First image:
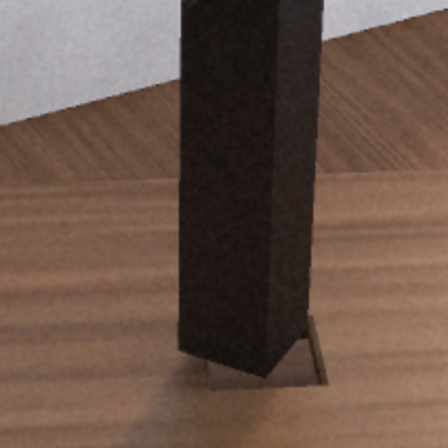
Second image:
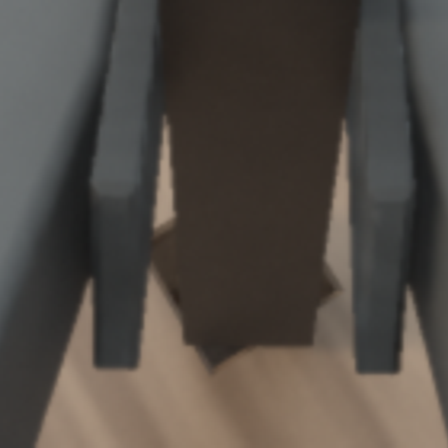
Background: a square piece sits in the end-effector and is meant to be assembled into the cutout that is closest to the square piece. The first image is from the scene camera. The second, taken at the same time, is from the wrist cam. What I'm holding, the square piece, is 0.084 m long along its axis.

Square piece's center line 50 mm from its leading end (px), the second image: (257, 60)
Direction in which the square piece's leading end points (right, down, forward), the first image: [-0.06, 0.78, 0.62]
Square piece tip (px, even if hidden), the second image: (250, 282)
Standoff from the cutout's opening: 1.5 mm
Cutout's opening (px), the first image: (261, 352)
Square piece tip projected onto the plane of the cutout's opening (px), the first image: (243, 352)
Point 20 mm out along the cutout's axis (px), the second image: (239, 191)
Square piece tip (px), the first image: (243, 342)
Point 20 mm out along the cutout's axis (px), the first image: (266, 205)
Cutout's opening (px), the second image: (238, 266)
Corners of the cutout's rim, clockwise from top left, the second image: (141, 243), (262, 171), (336, 289), (213, 367)
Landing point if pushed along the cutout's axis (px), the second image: (250, 287)
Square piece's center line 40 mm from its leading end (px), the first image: (252, 31)
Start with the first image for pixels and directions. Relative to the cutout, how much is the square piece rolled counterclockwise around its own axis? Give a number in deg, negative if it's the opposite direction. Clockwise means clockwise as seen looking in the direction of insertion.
-33
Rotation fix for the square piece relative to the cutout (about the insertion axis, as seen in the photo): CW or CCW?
CCW
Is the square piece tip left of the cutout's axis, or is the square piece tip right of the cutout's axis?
Left
